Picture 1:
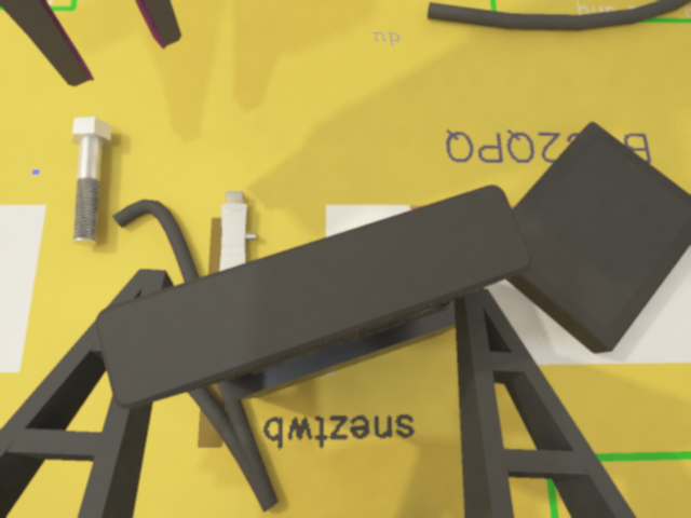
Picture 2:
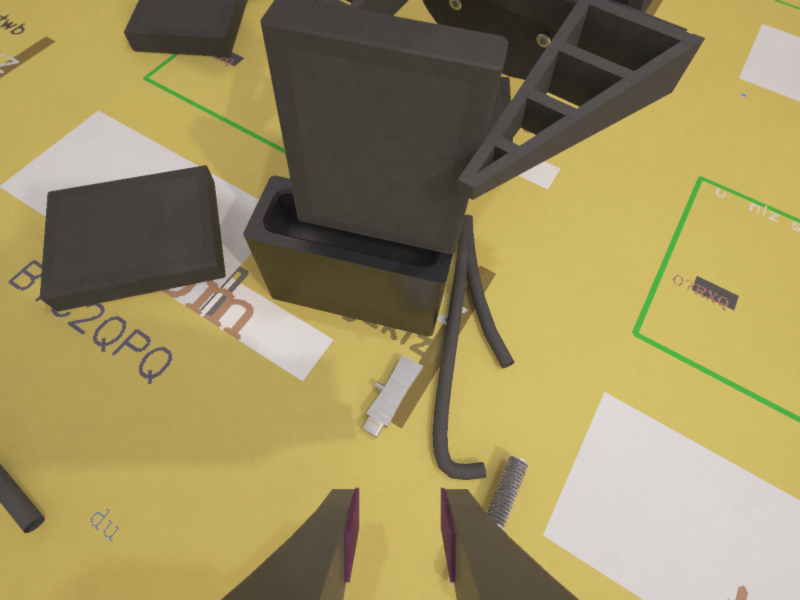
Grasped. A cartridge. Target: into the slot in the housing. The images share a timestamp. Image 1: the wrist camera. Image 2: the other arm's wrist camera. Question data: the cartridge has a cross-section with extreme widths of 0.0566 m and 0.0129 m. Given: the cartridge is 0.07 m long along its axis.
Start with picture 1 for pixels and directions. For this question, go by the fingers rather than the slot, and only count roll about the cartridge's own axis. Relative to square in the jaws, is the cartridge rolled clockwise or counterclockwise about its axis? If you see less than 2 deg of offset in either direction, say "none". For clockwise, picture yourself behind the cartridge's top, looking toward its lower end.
counterclockwise
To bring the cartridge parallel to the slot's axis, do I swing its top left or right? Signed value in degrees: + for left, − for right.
1
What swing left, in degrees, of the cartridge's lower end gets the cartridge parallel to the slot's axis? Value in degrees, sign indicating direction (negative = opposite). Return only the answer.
-1
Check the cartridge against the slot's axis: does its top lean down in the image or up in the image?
down
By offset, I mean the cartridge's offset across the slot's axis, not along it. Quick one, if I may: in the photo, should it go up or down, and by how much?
Up, 5 mm
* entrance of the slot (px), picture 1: (344, 304)
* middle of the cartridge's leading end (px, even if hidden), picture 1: (317, 323)
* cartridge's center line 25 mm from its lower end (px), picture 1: (318, 315)
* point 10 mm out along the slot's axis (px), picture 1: (346, 297)
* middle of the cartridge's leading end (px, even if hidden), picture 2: (379, 224)
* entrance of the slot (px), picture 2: (353, 226)
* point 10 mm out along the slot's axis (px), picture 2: (352, 209)
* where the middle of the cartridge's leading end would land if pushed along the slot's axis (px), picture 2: (379, 225)
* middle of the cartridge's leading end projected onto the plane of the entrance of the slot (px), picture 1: (317, 323)
